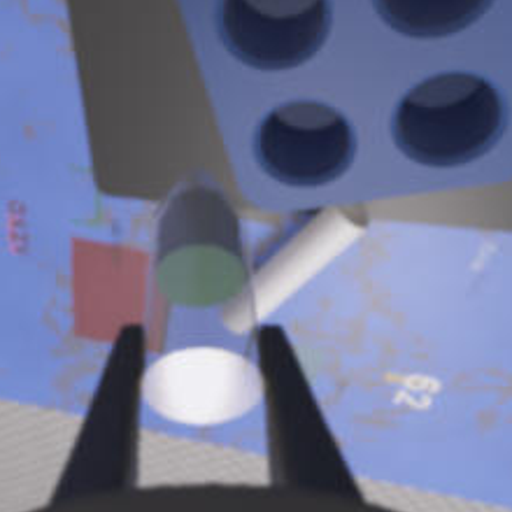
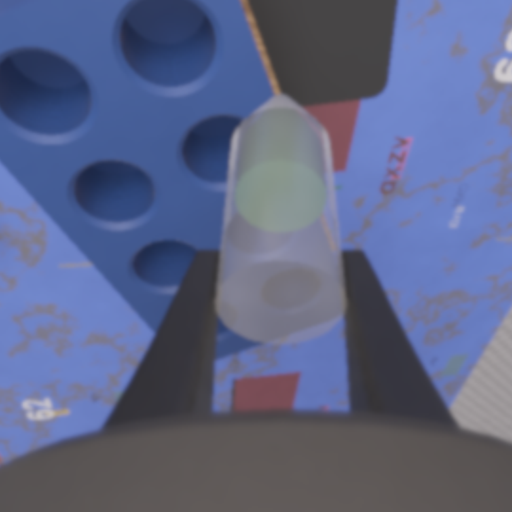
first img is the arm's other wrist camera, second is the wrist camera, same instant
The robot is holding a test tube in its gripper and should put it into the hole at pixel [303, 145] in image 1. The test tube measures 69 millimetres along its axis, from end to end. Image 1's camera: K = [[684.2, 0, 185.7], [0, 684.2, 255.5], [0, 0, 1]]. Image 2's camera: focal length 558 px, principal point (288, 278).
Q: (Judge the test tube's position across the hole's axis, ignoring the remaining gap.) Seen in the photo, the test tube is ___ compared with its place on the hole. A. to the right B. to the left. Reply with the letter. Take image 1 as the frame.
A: B

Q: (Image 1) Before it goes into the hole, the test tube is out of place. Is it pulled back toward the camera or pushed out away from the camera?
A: Pulled back

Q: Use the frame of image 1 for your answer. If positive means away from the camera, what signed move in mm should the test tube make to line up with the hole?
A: +2.3 mm

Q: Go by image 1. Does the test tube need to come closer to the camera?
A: No.

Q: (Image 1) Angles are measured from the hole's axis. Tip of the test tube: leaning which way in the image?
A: Left

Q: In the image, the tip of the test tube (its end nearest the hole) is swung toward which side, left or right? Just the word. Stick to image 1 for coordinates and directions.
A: left

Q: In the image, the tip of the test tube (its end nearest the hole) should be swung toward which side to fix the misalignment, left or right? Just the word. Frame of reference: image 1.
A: right
